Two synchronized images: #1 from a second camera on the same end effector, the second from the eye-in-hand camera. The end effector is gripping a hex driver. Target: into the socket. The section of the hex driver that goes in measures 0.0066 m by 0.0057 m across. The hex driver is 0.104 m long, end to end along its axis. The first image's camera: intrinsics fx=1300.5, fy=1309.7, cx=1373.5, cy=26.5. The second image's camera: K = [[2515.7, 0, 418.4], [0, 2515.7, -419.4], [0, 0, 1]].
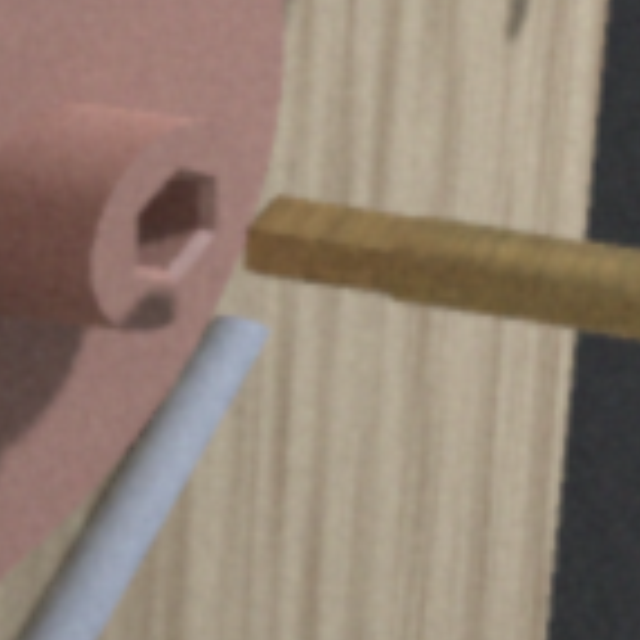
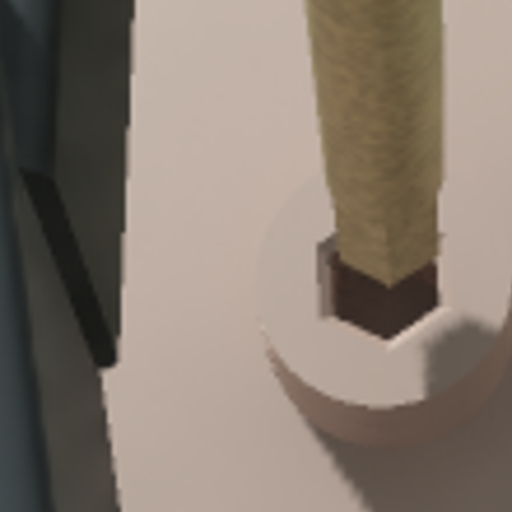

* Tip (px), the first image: (268, 235)
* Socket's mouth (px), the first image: (178, 224)
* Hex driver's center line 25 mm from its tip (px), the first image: (621, 291)
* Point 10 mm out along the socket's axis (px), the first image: (327, 244)
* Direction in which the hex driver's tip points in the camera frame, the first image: [-0.96, -0.20, -0.17]
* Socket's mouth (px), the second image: (383, 276)
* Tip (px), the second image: (388, 232)
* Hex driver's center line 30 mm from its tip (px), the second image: (374, 13)
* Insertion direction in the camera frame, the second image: [0.04, 0.58, 0.81]
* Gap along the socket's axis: 5.5 mm
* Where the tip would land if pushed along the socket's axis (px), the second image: (393, 266)
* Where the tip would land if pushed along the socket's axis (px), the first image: (186, 224)
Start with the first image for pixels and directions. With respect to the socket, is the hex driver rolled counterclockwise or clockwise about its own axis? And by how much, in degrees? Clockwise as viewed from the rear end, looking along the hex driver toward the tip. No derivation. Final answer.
Clockwise, 2.7°
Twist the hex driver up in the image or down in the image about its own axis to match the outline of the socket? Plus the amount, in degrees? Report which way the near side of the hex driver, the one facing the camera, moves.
Down, 2.7°
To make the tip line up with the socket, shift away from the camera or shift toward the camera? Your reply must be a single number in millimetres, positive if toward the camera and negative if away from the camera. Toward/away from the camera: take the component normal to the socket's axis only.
0.9
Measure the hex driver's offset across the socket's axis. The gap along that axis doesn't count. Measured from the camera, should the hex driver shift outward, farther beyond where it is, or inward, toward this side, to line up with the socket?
Inward
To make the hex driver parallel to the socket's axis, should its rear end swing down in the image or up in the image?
Up
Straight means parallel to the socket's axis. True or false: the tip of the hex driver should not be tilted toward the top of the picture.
True
